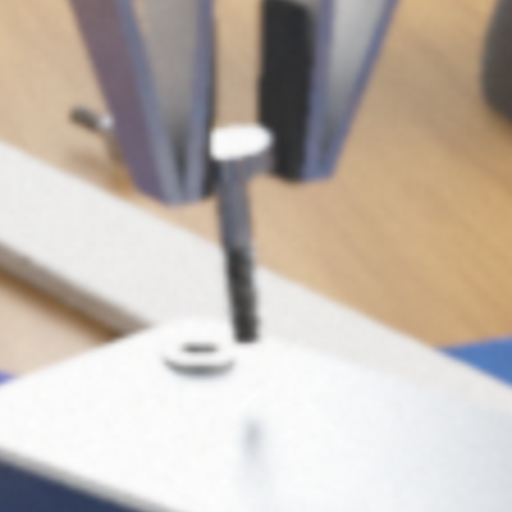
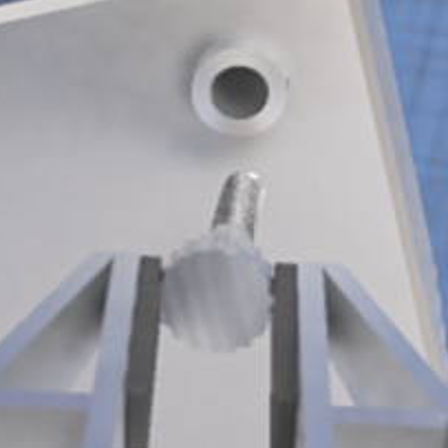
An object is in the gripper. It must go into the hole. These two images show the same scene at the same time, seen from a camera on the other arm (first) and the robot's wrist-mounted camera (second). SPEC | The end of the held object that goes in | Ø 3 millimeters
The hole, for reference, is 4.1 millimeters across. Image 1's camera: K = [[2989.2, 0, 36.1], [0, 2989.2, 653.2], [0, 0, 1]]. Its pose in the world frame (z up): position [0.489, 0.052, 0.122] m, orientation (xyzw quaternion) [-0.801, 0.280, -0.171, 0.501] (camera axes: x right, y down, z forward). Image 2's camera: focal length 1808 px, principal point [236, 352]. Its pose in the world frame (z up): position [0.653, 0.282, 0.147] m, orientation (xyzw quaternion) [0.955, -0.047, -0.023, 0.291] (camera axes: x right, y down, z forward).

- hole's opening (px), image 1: [199, 348]
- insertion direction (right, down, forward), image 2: [0.02, -0.56, 0.83]
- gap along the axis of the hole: 2 mm
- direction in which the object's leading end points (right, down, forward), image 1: [0.13, 0.90, 0.41]
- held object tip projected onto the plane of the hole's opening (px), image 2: [244, 174]

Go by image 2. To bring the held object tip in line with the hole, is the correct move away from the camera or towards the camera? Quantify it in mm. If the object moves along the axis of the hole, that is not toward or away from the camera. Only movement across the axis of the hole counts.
towards, 6 mm

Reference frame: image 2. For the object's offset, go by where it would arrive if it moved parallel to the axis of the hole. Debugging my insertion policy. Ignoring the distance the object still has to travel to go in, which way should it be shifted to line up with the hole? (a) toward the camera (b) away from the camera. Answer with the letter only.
a
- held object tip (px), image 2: [243, 190]
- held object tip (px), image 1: [247, 342]
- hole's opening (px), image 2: [239, 92]

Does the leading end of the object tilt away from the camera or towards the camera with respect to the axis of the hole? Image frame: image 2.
away

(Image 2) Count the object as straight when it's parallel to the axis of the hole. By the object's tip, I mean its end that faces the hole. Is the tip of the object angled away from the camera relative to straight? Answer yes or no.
yes
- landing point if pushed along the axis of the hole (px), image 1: [246, 369]
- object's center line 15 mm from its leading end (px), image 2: [218, 289]
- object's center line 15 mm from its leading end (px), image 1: [228, 165]
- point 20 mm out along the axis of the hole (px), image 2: [233, 243]

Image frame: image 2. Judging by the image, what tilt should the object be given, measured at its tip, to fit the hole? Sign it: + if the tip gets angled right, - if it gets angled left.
-5°

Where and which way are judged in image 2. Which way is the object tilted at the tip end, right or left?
Right

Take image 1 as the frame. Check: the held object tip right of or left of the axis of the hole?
right
